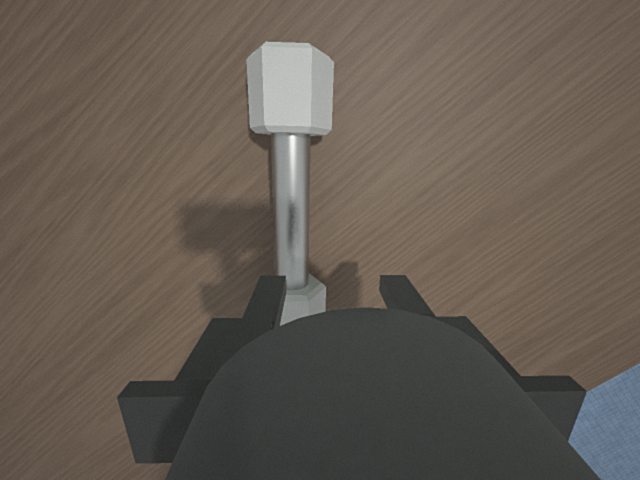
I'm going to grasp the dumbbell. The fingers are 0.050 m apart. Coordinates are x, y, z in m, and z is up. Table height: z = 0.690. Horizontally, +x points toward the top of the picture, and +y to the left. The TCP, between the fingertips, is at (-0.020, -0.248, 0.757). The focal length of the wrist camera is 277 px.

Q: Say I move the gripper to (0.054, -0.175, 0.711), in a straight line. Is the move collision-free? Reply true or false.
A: false
